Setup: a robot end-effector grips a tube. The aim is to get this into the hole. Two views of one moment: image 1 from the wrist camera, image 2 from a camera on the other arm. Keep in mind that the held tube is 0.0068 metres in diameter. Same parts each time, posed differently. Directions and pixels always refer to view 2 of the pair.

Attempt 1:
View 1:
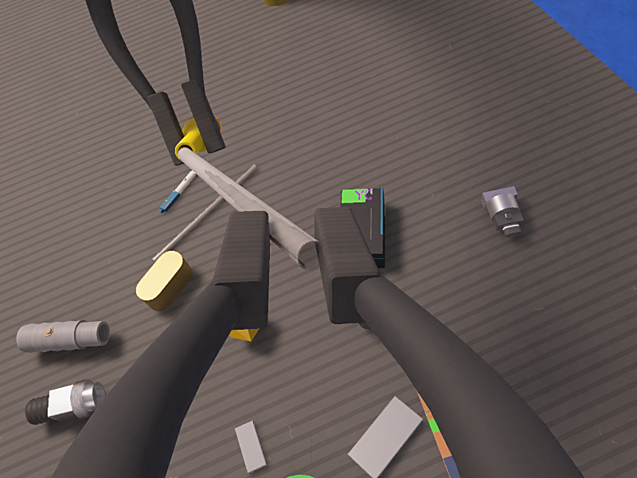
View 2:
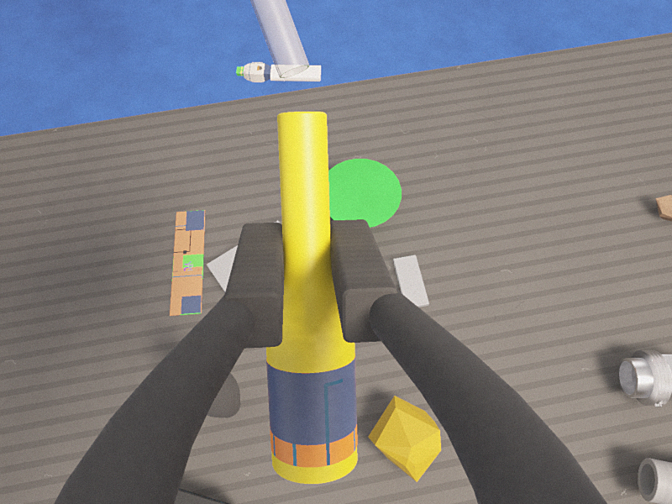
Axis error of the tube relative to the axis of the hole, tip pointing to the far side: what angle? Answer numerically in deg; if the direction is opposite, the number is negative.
-3
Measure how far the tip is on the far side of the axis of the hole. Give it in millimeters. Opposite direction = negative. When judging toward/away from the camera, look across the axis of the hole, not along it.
0
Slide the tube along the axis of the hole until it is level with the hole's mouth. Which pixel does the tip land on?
x=296, y=113

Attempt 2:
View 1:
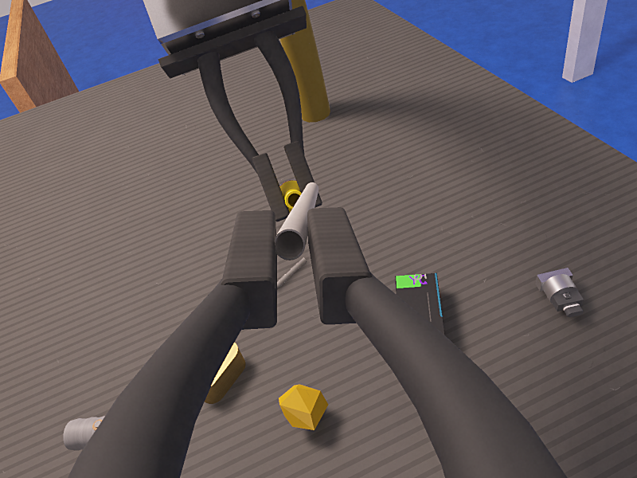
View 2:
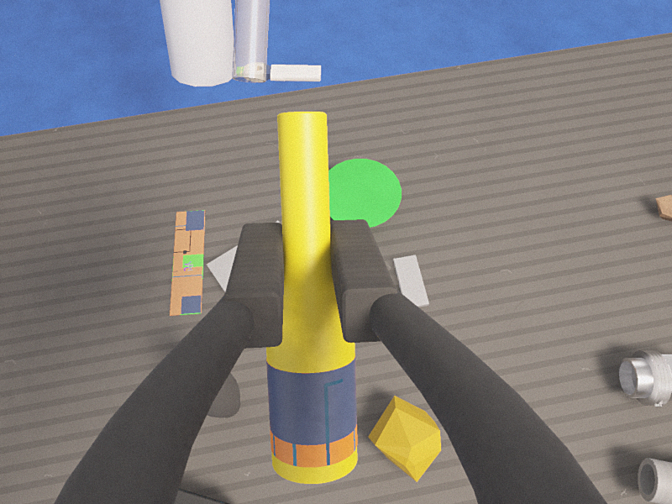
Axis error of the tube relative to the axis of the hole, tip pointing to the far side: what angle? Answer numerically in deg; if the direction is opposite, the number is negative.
-1
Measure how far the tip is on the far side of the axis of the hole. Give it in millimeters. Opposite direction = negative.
-2
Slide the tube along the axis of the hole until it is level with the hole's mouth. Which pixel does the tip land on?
x=250, y=113

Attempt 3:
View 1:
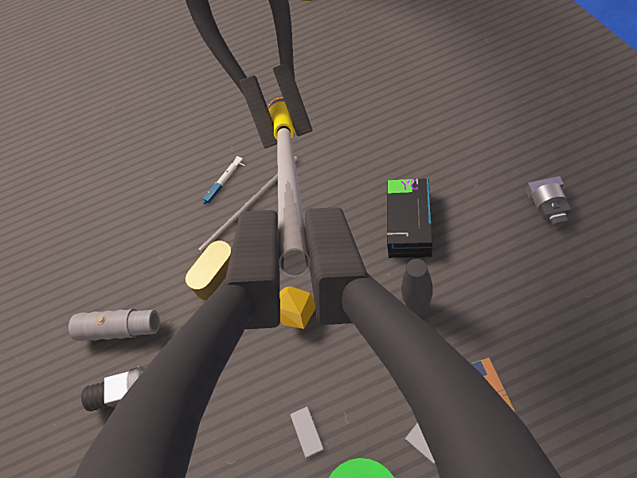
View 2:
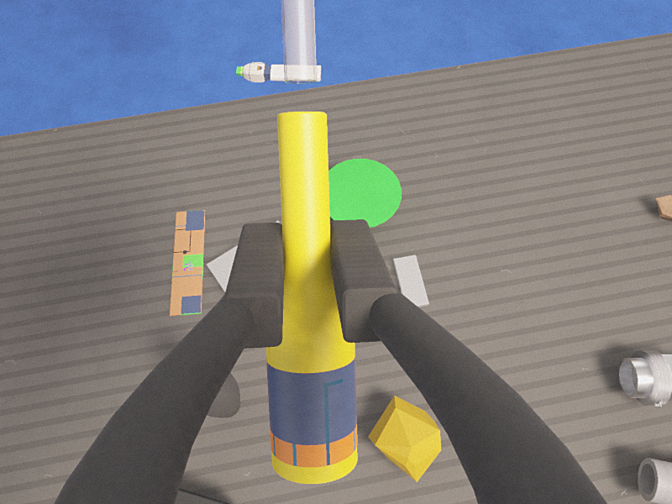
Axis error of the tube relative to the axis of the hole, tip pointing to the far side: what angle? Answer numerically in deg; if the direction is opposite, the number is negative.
0
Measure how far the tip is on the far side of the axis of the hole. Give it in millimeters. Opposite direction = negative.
0
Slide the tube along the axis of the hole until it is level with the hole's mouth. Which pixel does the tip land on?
x=301, y=113
